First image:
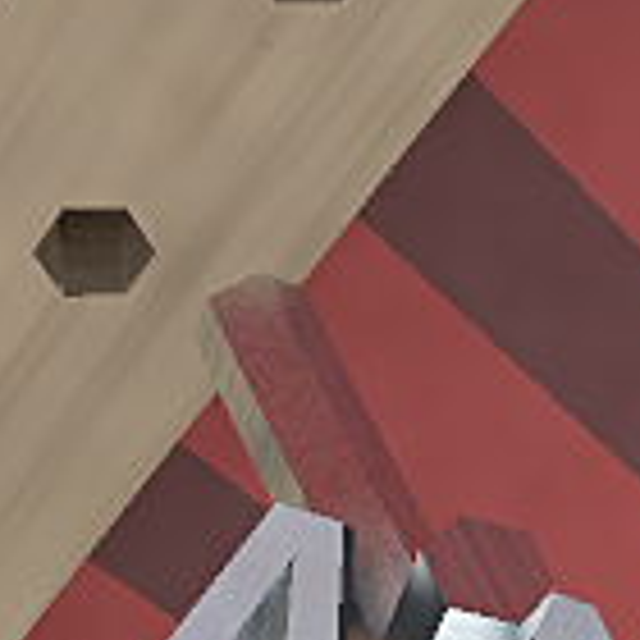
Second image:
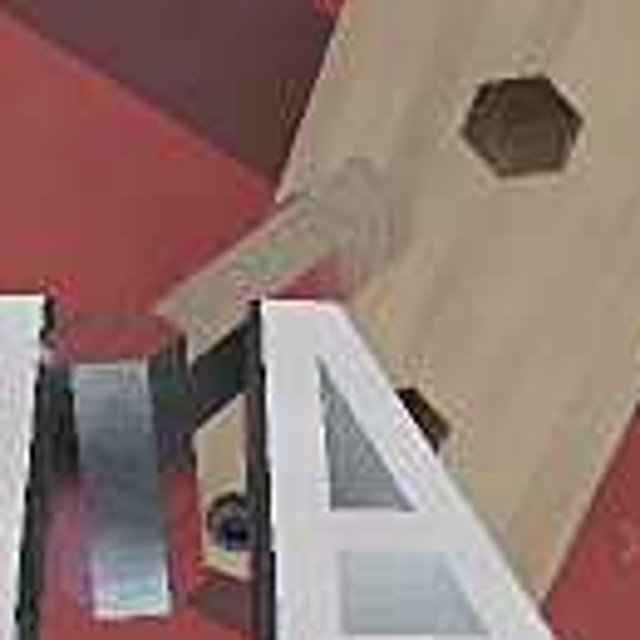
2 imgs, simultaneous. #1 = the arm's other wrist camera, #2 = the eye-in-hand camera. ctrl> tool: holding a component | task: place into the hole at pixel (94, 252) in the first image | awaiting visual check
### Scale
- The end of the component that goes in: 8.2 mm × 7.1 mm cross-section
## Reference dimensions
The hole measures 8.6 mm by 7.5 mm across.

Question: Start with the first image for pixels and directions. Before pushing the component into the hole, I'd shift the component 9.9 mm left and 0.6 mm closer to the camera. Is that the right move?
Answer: Not yet. Swing the component's back end 14° left and 12° closer to the camera, pivoting on its leading end. Roll it 23° clockwise, as seen from its back end. Then make that move, and push it straight in.
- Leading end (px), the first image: (246, 310)
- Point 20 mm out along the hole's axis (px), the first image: (109, 434)
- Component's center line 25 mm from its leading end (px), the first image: (389, 592)
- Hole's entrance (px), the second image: (521, 127)
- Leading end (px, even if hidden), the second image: (366, 208)
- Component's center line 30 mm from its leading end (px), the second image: (137, 388)
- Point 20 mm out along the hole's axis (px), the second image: (495, 276)
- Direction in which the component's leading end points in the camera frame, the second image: [0.49, -0.33, 0.81]
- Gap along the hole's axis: 7.9 mm
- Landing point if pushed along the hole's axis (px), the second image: (382, 154)
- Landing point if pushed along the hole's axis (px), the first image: (235, 244)

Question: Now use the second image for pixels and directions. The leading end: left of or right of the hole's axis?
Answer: Left

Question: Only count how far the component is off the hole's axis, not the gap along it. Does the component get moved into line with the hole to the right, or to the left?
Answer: right

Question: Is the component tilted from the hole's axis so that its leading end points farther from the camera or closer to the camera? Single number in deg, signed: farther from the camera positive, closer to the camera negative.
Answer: +3

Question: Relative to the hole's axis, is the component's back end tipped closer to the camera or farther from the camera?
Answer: Closer
